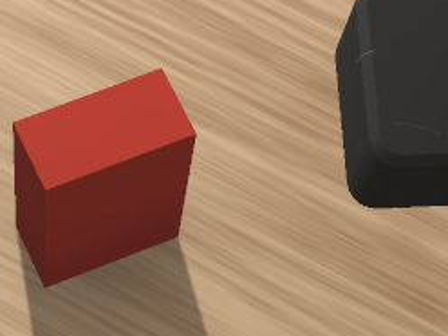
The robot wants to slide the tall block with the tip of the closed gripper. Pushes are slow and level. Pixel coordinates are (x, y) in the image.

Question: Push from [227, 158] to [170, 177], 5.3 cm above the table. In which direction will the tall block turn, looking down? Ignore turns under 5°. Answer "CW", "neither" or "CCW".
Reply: CW
